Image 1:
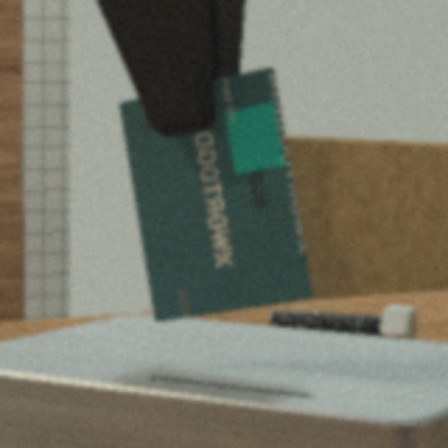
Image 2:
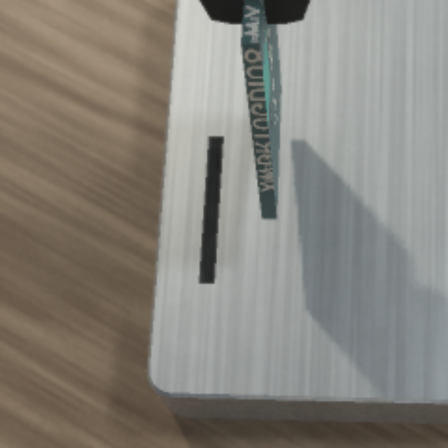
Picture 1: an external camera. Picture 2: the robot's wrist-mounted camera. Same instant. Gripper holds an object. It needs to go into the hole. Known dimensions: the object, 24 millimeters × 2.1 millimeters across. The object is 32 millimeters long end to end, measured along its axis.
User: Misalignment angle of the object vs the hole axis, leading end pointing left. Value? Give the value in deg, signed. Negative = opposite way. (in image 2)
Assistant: +4
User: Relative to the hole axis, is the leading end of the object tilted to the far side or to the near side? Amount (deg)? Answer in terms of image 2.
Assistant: near side, 11°
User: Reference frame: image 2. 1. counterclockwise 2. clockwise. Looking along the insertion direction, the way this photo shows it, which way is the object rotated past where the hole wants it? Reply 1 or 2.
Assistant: 1
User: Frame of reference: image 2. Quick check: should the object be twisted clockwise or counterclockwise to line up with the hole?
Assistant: clockwise
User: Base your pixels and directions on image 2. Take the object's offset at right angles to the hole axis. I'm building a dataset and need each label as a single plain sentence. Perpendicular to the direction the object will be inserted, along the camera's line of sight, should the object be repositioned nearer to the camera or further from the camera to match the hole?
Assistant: It should be repositioned nearer to the camera.
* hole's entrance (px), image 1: (229, 386)
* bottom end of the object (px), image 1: (232, 311)
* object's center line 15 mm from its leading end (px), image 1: (214, 205)
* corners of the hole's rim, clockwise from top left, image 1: (146, 378), (155, 375), (316, 395), (308, 398)
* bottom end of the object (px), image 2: (272, 152)
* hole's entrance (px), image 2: (211, 208)
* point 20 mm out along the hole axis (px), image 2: (189, 142)
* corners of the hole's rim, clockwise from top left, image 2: (208, 135), (224, 136), (214, 283), (198, 283)
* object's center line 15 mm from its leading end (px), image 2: (264, 75)
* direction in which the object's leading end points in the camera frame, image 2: [0.00, 0.43, 0.90]
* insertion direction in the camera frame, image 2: [0.02, 0.23, 0.97]
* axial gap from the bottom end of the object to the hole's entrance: 9 mm
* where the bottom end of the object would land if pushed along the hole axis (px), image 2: (277, 179)
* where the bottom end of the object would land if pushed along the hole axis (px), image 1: (231, 371)
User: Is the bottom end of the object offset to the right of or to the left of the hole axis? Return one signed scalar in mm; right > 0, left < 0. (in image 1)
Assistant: 0
